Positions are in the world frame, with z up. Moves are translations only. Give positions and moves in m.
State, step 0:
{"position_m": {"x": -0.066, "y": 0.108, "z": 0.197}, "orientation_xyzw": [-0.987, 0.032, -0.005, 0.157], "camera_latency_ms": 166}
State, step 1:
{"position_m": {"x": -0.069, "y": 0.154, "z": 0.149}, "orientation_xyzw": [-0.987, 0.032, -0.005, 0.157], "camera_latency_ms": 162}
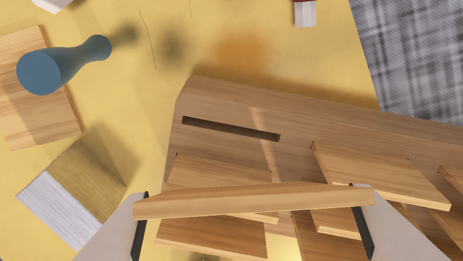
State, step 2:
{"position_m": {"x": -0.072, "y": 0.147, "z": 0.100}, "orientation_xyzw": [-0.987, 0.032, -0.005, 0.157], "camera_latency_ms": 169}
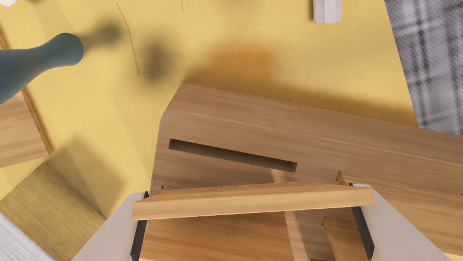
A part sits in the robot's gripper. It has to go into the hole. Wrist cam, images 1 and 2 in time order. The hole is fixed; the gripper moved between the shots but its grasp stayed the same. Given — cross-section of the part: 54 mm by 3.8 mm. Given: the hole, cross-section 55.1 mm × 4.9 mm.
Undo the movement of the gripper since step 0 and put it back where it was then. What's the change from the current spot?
{"x": 0.006, "y": -0.039, "z": 0.097}
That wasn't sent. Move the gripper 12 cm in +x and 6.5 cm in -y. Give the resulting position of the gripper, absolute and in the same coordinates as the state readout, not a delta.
{"x": 0.048, "y": 0.082, "z": 0.100}
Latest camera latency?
169 ms
